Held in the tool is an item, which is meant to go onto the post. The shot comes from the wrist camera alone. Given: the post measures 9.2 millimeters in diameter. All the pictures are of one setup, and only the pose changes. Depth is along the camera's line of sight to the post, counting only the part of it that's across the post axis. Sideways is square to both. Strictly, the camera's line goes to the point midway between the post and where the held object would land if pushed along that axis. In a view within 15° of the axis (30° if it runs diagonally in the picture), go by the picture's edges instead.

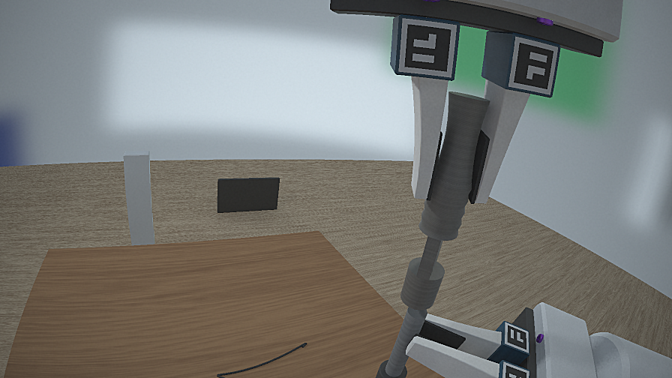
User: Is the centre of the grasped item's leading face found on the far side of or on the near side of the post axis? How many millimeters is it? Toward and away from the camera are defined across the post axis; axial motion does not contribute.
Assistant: far side, 2.2 mm
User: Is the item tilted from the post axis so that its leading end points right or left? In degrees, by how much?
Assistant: right, 1°
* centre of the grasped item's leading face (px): (417, 298)
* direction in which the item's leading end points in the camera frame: [-0.10, 0.91, 0.41]

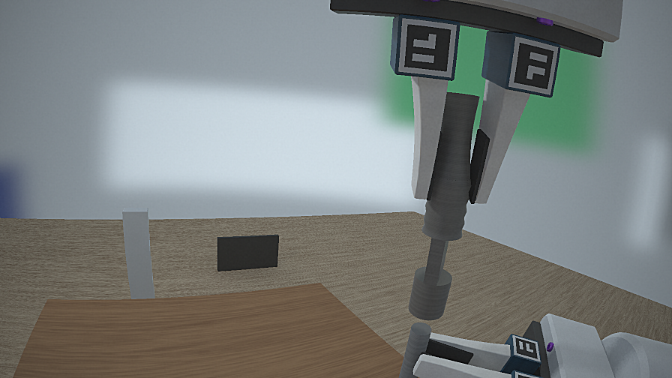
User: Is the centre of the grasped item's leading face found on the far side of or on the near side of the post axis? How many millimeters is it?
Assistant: 0.0 mm
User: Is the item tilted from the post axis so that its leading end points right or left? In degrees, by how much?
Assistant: 0°
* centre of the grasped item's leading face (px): (425, 309)
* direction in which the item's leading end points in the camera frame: [-0.06, 0.96, 0.27]

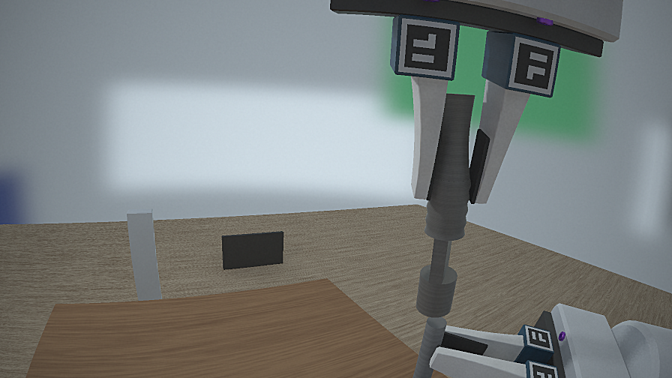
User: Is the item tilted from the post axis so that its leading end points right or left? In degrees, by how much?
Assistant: right, 2°
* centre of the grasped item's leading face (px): (433, 306)
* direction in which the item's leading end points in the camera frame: [0.02, 0.95, 0.30]

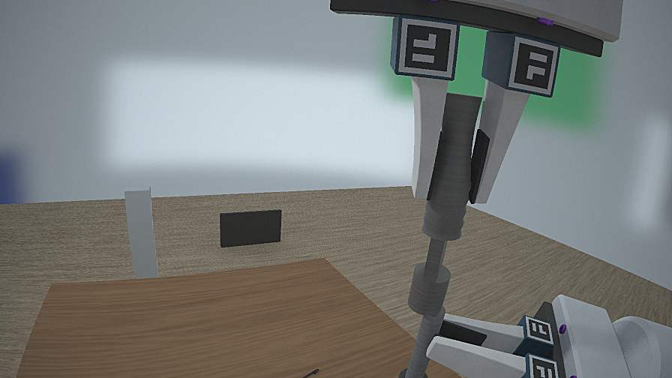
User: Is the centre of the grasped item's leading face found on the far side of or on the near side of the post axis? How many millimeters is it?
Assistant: far side, 1.8 mm
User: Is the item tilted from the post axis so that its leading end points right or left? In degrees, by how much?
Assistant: 0°
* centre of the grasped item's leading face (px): (424, 304)
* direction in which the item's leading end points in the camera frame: [-0.05, 0.94, 0.34]

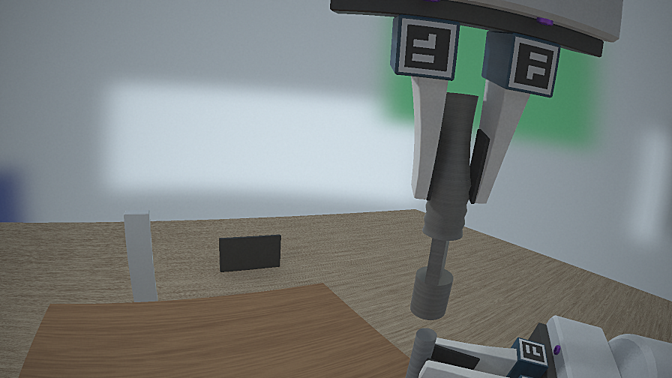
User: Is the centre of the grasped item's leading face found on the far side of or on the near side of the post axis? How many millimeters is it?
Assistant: far side, 3.7 mm
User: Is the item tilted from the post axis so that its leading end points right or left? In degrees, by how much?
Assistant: 0°
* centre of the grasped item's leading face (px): (427, 309)
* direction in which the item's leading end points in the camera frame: [-0.04, 0.96, 0.27]

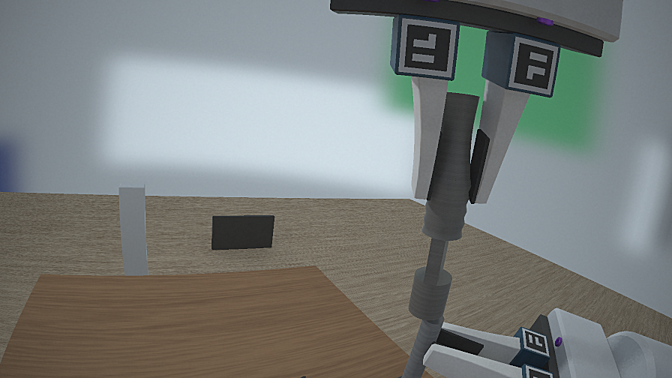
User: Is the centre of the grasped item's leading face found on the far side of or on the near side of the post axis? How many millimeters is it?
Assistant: far side, 0.2 mm
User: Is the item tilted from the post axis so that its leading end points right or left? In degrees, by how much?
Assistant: right, 4°
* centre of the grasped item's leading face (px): (425, 309)
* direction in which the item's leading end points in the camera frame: [-0.06, 0.96, 0.27]

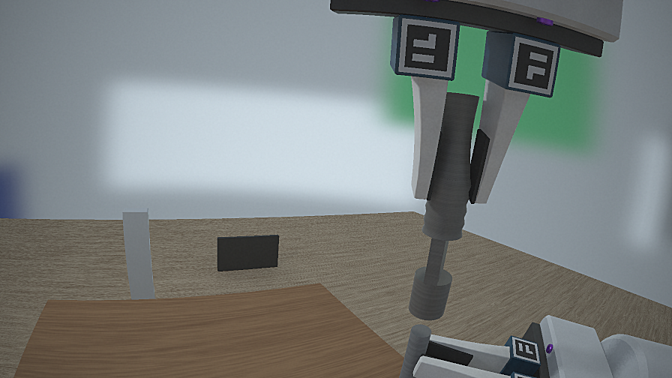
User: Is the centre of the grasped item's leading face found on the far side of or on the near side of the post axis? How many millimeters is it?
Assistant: near side, 0.1 mm
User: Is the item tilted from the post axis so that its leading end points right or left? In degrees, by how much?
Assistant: 0°
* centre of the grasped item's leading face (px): (426, 309)
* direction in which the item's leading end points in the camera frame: [-0.05, 0.96, 0.27]

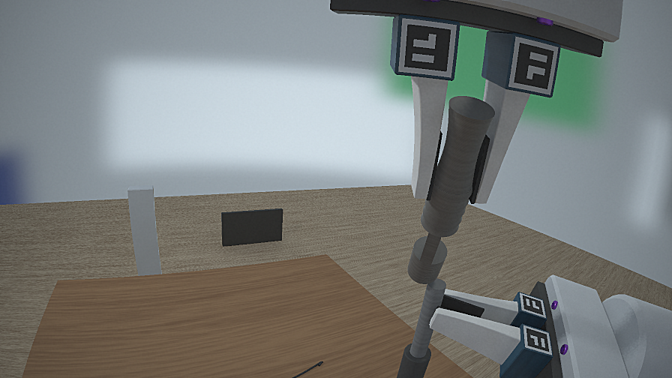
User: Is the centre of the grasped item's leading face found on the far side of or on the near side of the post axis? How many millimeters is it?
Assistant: far side, 3.1 mm
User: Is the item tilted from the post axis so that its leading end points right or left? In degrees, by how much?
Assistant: left, 5°
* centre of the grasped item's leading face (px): (423, 270)
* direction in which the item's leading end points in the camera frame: [0.02, 0.73, 0.69]
